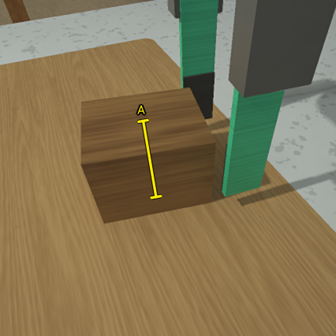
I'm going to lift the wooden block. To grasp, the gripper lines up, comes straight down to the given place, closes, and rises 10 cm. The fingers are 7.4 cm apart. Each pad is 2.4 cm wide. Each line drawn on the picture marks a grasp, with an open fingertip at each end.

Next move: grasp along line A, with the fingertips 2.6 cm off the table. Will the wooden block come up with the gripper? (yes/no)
yes
